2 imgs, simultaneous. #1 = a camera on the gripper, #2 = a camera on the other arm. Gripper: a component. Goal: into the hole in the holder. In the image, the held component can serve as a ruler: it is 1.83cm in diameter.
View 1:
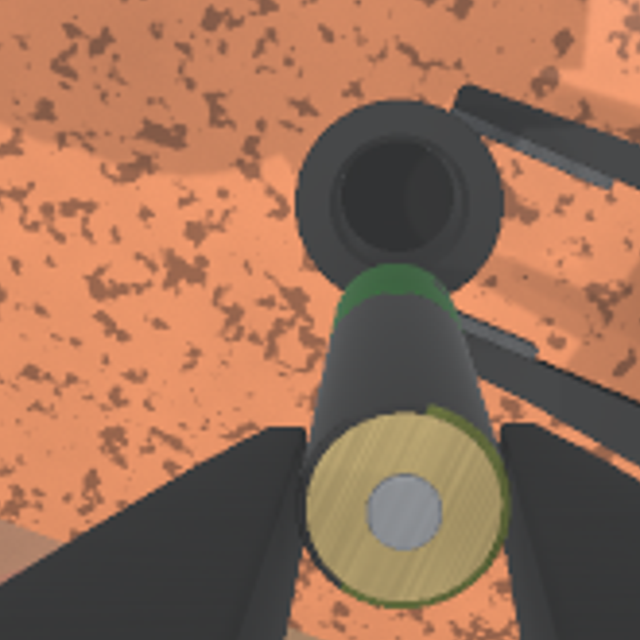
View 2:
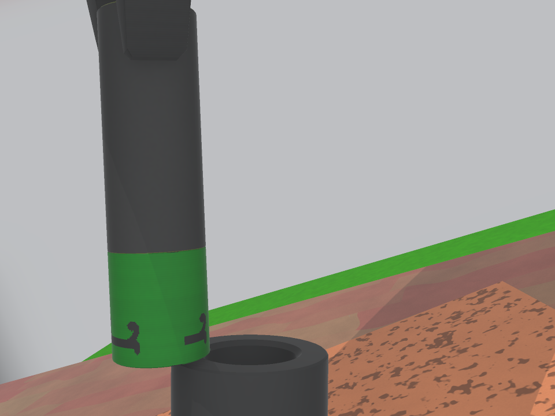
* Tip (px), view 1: (395, 323)
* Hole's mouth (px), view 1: (399, 204)
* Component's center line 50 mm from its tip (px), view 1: (401, 444)
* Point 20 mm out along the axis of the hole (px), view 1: (403, 216)
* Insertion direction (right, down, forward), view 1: [-0.04, -0.05, 1.00]
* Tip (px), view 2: (161, 355)
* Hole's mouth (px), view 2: (250, 351)
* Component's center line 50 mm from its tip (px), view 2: (150, 92)
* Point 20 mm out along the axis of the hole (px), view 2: (250, 251)
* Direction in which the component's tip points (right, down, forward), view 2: [0.04, 1.00, 0.03]
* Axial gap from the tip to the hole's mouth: 0.5 mm
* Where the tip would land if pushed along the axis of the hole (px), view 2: (161, 358)
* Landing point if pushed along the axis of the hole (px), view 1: (395, 322)
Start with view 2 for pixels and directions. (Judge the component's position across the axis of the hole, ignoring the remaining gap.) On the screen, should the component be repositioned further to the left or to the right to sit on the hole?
It should be repositioned further to the right.
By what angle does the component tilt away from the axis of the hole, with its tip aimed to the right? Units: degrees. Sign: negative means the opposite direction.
3
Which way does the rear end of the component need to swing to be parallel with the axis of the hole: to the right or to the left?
Right
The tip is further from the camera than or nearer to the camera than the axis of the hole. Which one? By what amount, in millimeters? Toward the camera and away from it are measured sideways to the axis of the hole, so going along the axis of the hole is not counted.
Nearer, 4.4 mm
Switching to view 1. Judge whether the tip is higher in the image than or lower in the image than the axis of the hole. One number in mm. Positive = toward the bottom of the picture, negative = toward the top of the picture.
17.7
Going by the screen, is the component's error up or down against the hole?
The error is down on the screen.
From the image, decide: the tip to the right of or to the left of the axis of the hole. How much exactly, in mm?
Left, 0.6 mm
